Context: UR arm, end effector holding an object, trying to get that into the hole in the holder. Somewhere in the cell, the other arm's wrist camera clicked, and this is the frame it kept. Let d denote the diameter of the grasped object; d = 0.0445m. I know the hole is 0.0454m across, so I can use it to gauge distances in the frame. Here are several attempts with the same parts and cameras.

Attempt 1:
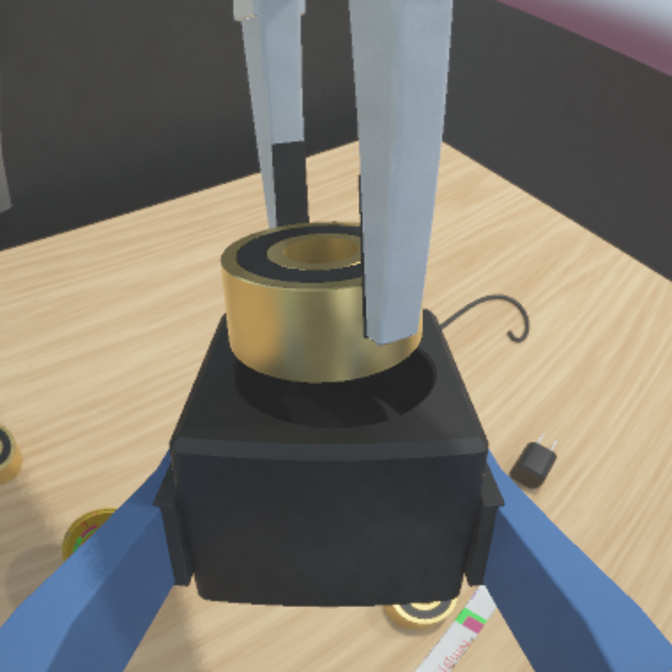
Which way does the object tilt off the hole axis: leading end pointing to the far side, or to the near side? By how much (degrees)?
Far side, 1 degree
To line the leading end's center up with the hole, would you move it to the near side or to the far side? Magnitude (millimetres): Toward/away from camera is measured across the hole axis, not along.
Near side, 4.7 mm

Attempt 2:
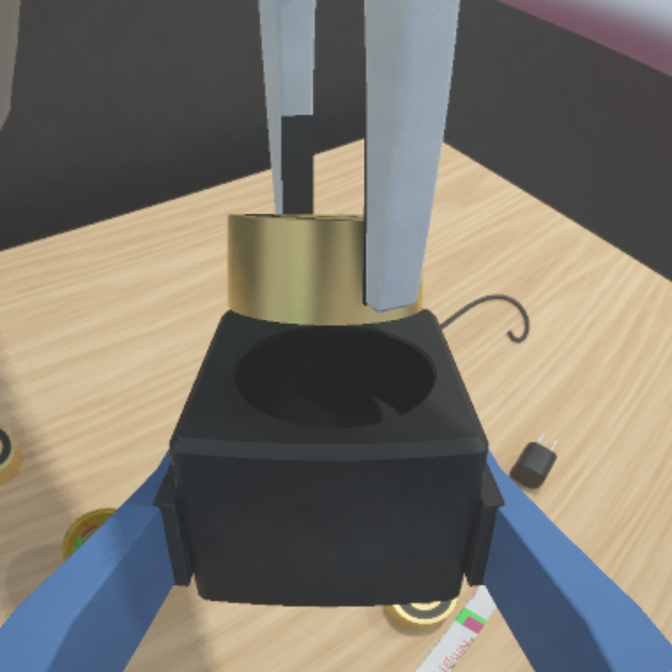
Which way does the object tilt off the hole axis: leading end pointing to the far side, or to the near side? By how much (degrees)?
Near side, 14 degrees
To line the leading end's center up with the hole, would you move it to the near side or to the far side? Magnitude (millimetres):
Near side, 5.1 mm

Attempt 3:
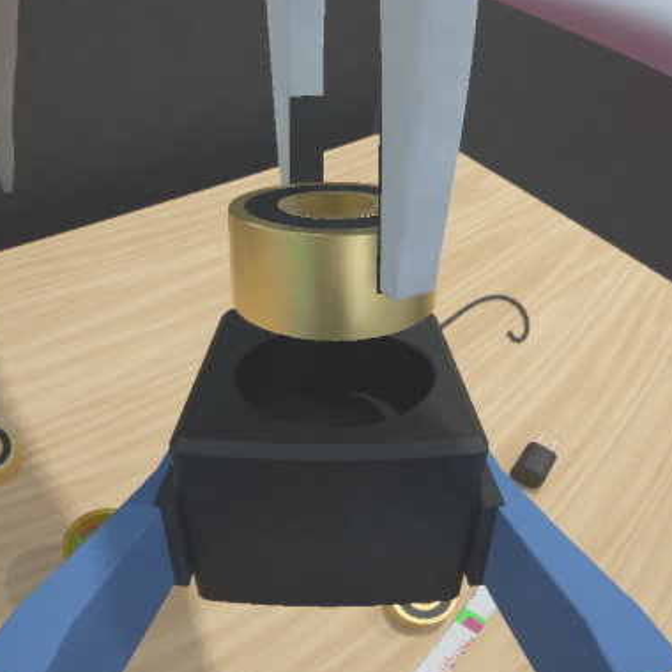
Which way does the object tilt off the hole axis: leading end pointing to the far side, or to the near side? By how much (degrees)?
0 degrees
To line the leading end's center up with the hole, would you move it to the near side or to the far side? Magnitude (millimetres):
0.0 mm

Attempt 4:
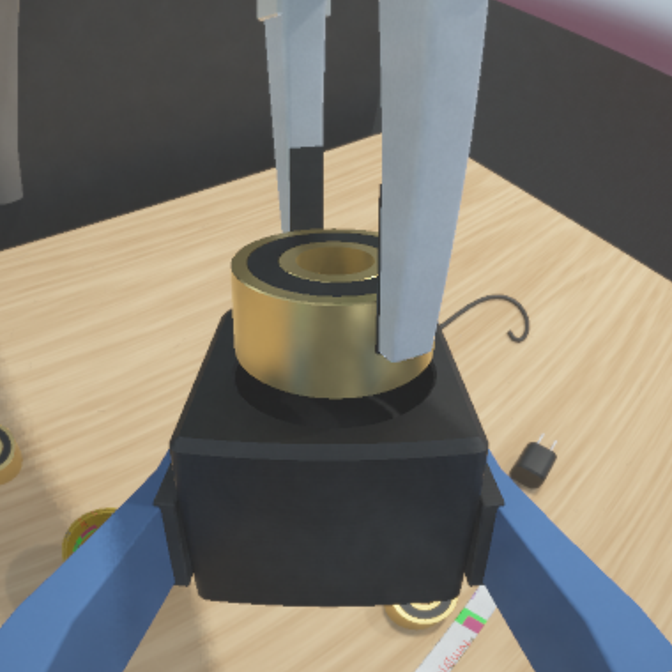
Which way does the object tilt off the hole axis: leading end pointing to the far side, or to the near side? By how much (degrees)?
Far side, 1 degree
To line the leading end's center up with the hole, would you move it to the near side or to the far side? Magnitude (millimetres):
Near side, 0.2 mm

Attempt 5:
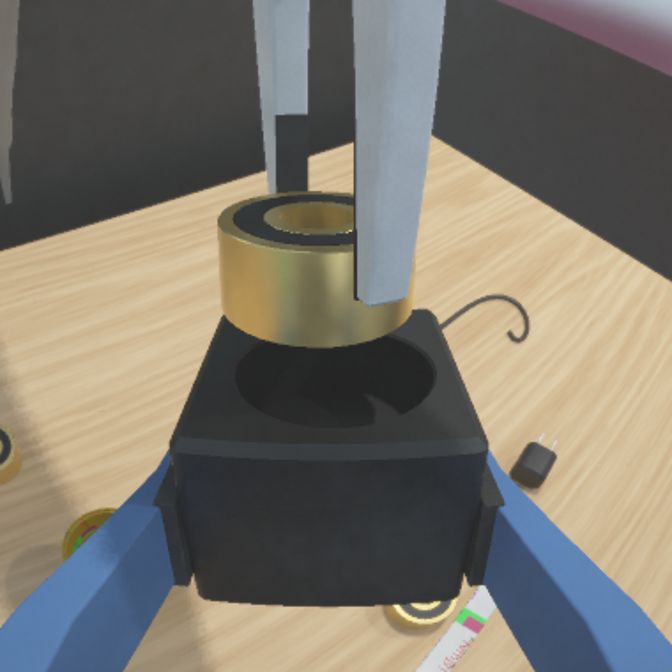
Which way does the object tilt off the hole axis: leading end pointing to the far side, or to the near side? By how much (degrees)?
Far side, 2 degrees
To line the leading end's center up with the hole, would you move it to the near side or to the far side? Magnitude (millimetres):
Near side, 7.7 mm
